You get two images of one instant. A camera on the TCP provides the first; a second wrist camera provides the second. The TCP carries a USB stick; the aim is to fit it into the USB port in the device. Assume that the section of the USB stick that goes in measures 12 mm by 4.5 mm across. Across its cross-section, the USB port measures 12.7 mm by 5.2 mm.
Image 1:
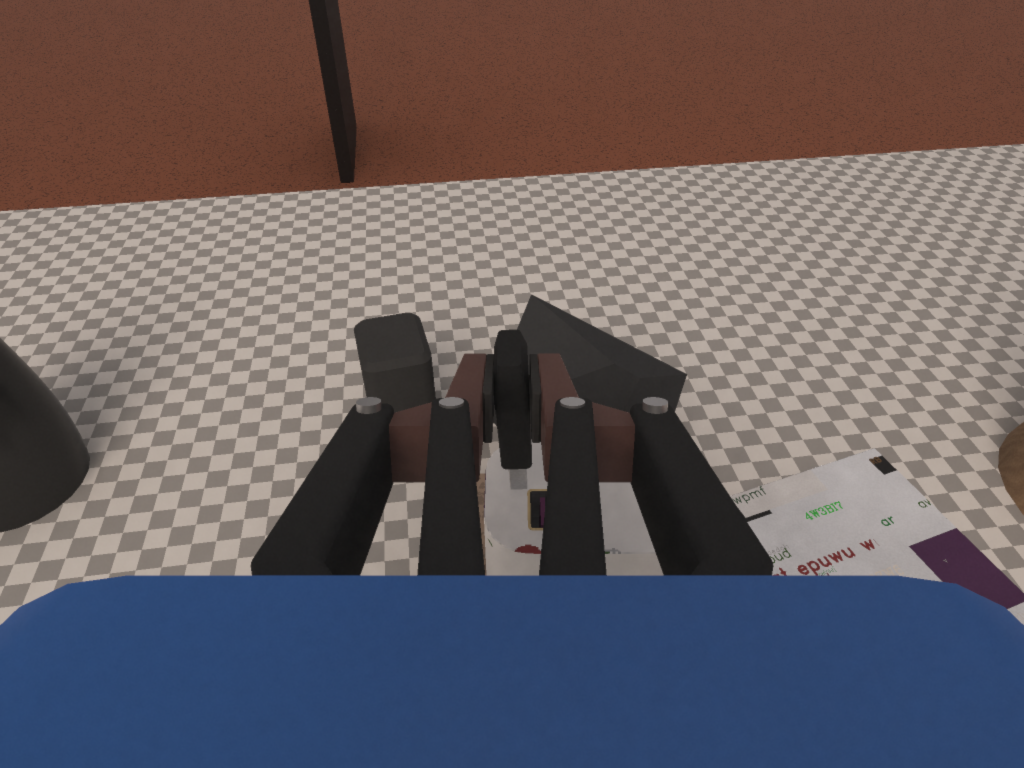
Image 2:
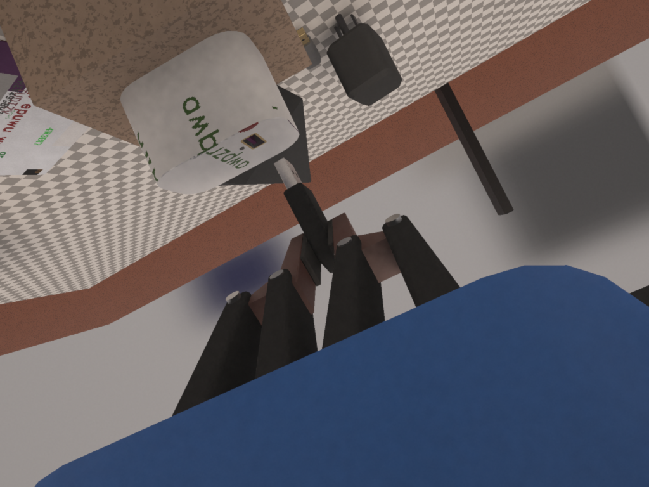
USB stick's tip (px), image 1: (518, 471)
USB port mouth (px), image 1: (539, 509)
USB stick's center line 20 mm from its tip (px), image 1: (514, 422)
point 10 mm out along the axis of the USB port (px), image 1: (540, 485)
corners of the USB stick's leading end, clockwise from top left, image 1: (510, 454), (526, 453), (527, 489), (510, 490)
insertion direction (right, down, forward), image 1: [0.00, 0.74, 0.67]
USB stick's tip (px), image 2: (283, 164)
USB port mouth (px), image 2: (254, 141)
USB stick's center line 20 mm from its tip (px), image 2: (307, 209)
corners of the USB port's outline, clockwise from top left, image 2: (242, 140), (254, 133), (265, 142), (253, 148)
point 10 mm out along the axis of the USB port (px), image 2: (265, 164)
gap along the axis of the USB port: 12.0 mm
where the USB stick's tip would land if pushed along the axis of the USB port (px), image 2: (270, 136)
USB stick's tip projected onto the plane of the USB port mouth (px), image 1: (518, 499)

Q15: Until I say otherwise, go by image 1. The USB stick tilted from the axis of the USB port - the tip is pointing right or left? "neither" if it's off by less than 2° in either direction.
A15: right

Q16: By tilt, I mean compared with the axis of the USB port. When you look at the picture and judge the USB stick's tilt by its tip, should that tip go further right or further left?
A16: The tip should go further left.

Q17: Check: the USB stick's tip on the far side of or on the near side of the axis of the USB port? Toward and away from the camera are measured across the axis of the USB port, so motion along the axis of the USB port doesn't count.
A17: far side

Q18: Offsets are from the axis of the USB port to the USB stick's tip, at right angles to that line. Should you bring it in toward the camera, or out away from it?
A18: In toward the camera

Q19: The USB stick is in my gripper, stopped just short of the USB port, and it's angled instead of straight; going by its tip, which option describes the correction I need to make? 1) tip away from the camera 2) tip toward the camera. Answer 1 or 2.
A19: 2

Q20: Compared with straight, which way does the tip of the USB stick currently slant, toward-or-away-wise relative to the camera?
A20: Away from the camera

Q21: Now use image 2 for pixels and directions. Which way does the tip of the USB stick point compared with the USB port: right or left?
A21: Left

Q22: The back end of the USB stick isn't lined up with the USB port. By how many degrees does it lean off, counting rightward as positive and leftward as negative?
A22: +2°

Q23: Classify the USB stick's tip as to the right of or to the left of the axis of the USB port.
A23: right

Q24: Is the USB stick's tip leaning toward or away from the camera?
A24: It's leaning away from the camera.

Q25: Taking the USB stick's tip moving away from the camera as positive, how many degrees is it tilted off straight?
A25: 4°
